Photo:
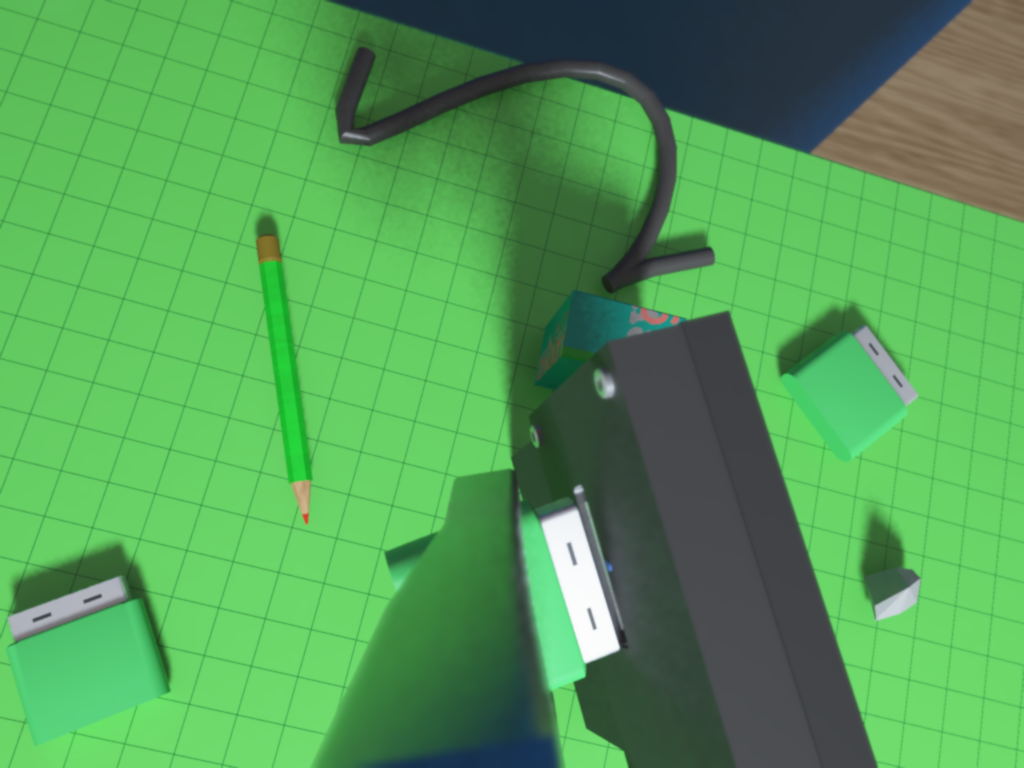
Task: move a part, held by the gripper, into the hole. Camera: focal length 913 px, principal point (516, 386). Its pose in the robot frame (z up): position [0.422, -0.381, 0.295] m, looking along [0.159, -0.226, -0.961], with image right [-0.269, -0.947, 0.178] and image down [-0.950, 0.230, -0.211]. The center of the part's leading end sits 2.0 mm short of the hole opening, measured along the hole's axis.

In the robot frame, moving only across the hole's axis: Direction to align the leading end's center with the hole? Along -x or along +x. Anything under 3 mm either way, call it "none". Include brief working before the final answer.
Move down in the image ≈ -1.0 mm, along [-1.00, 0.00, 0.06]
Move farther from the camera ≈ 1.3 mm, along [-0.06, 0.00, -1.00]
x: -1.0 × -1.0 + 1.3 × -0.06 = 0.9 mm
Final answer: none

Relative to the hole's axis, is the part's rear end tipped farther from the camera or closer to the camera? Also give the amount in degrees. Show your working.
If it were straight, the part would be seen about 75° from end-on
It's seen about 81° from end-on
Its rear end leans 81 - 75 = 6° farther from the camera, so its leading end points closer to the camera
Final answer: farther, 6 degrees

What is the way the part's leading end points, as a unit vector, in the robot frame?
[0.08, -0.99, 0.09]

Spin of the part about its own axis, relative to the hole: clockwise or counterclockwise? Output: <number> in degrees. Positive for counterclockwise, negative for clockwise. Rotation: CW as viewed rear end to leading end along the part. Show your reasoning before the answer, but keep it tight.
Across its leading end, its midline runs from (572, 499) to (615, 644)
Matched to the hole, that would run from (565, 496) to (624, 653)
So it's rolled about 22° clockwise
Final answer: -22

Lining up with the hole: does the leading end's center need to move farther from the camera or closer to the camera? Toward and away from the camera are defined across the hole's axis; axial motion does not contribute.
farther

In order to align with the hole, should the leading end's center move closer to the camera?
no

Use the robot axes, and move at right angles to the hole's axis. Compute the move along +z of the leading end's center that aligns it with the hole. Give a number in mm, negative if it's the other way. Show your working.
Move down in the image ≈ -1.0 mm, along [-1.00, 0.00, 0.06]
Move farther from the camera ≈ 1.3 mm, along [-0.06, 0.00, -1.00]
z: -1.0 × 0.06 + 1.3 × -1.0 = -1.4 mm
Final answer: -1.4

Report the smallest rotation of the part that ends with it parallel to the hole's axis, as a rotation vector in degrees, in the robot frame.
[5, 0, -5]

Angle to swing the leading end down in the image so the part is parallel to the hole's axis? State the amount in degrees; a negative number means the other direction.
+4

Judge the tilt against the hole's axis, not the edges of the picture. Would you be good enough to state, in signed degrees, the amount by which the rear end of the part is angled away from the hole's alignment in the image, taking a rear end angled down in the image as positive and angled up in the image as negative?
+4°

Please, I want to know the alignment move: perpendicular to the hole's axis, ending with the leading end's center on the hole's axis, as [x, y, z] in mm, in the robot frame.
[0.9, 0.0, -1.4]
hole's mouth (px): (600, 566)
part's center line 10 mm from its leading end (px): (546, 592)
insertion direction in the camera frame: [0.95, -0.23, 0.23]
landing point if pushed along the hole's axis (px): (603, 570)
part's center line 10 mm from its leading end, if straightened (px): (546, 588)
